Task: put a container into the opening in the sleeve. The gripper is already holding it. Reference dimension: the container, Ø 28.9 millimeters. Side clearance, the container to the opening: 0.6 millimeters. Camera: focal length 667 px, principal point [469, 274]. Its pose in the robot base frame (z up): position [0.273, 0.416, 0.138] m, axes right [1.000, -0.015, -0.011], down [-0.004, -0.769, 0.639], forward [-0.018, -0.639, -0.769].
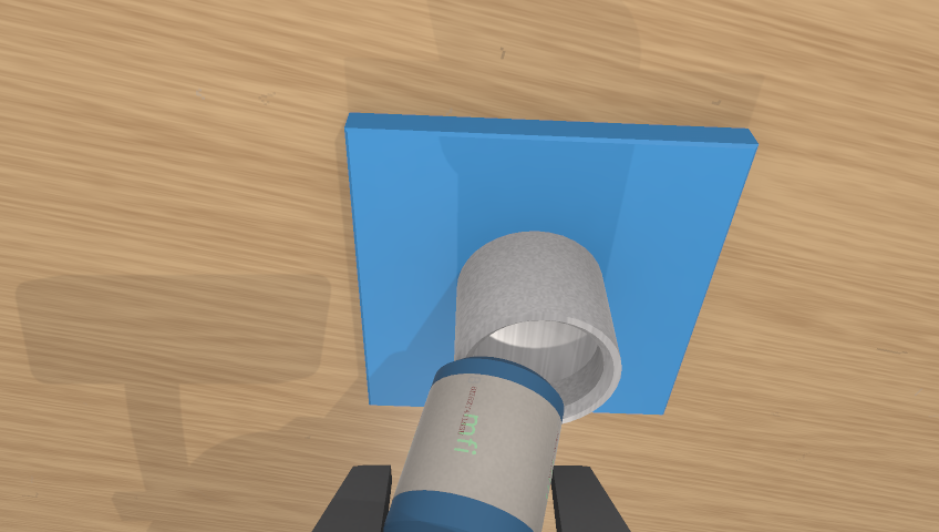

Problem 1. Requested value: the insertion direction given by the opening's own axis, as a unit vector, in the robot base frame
[0.00, 0.00, -1.00]
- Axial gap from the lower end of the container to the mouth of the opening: 3.9 mm
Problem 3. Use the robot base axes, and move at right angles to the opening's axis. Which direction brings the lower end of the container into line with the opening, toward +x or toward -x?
+x
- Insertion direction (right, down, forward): [0.01, -0.64, 0.77]
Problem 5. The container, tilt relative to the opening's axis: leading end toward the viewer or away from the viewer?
Toward
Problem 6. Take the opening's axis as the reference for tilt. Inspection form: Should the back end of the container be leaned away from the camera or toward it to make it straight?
The back end should be leaned 9° toward the camera.
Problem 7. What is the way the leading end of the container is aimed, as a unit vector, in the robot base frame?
[0.25, 0.17, -0.95]
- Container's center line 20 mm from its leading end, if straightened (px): [502, 468]
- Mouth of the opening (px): [537, 375]
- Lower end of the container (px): [500, 389]
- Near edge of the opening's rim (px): [535, 327]
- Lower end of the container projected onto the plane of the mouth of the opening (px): [499, 376]
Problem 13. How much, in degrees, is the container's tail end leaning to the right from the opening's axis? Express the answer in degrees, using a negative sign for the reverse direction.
-15
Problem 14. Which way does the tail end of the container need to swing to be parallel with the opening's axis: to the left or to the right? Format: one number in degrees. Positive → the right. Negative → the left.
+15
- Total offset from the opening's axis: 8.4 mm
